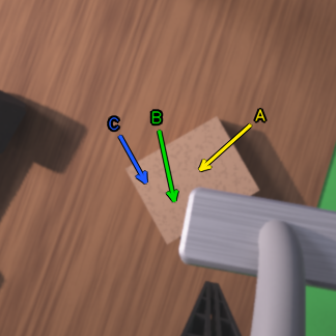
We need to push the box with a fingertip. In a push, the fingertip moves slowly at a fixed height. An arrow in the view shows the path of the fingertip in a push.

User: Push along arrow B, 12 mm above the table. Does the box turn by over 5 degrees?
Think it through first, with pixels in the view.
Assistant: The push goes from [159, 131] to [174, 200].
In the view, it goes mostly down.
The center of mass is at [193, 177].
The push's line passes left of the center of mass.
Pushing down, left of the center of mass, turns it counterclockwise.
Answer: Yes.
